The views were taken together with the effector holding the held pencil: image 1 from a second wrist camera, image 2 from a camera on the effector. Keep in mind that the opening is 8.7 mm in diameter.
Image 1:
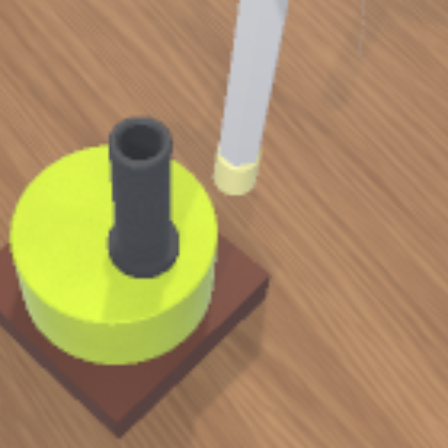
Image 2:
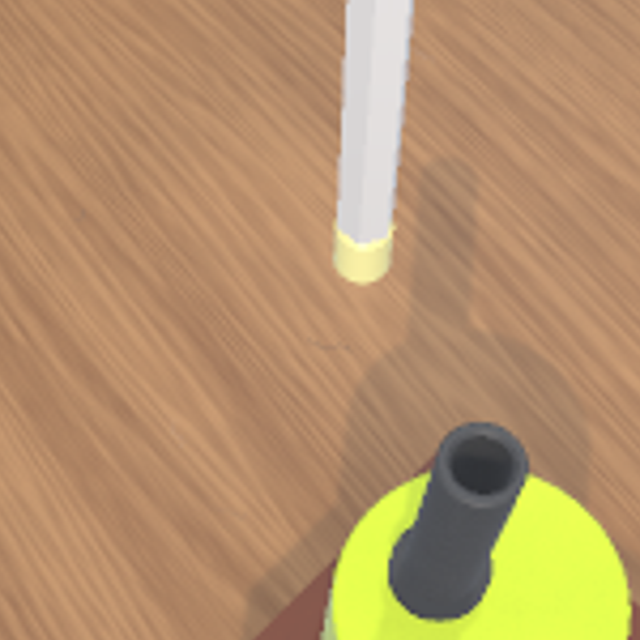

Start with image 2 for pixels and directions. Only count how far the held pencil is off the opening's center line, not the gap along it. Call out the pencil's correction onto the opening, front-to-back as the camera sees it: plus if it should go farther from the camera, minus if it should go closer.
-15.0 mm
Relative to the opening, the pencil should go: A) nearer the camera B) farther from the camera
A
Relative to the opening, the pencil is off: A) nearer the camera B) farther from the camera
B
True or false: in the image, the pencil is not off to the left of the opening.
False
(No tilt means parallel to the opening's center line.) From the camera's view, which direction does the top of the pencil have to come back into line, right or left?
Right
